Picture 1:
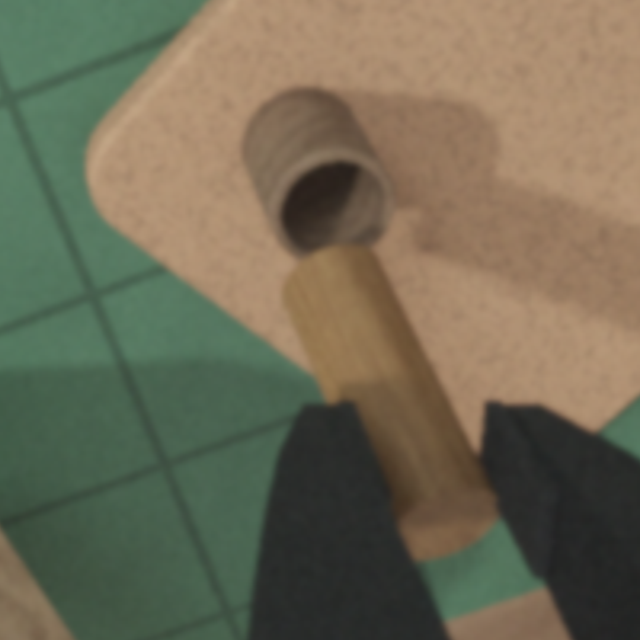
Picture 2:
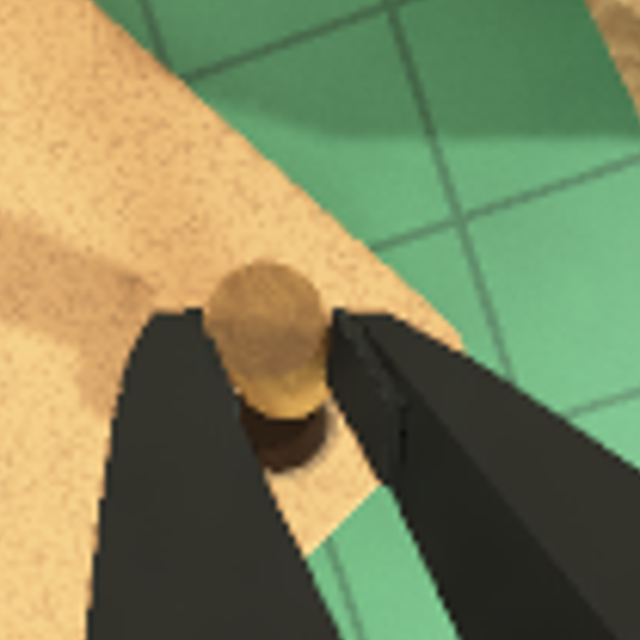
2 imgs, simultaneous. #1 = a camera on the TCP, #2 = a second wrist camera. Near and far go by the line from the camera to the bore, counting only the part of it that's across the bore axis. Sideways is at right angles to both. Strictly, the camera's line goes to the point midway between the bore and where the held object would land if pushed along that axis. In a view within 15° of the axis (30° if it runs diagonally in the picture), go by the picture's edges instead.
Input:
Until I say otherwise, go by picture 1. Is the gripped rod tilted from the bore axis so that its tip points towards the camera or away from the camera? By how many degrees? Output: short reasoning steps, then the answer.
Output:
If it were straight, the gripped rod would be seen about 32° from end-on
It's seen about 51° from end-on
Its tail end leans 51 - 32 = 19° away from the camera, so its tip points towards the camera
=> towards, 19°
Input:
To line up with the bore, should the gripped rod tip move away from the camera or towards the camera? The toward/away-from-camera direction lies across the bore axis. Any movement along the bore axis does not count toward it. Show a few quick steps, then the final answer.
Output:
Picture 1: tip at x=331, y=282, bore at x=333, y=209
Picture 2: tip at x=285, y=368, bore at x=277, y=424
Let g be the gap along the axis, d the offset away from picture 1's camera, and s the offset to the right in picture 1
s ≈ -3.8 mm
In picture 1 it looks 7.4 mm out along the axis: 0.5 g + 0.87 d + 0.02 s = 7.4
In picture 2 it looks -5.9 mm out along the axis: 0.22 g - 0.97 d + 0.06 s = -5.9
Solving: g = 3.4 mm, d = 6.6 mm
=> towards
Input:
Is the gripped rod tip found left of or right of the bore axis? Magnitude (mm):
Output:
left, 3.8 mm
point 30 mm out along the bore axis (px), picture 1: x=399, y=341
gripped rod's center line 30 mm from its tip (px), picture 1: x=425, y=482
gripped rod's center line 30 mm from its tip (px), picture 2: x=268, y=329
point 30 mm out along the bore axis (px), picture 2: x=300, y=480
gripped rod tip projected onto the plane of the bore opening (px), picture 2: x=283, y=364
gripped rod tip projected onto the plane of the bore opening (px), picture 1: x=325, y=268
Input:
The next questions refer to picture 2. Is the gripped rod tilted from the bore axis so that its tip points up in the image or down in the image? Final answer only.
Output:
down
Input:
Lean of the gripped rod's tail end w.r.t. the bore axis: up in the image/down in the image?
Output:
up
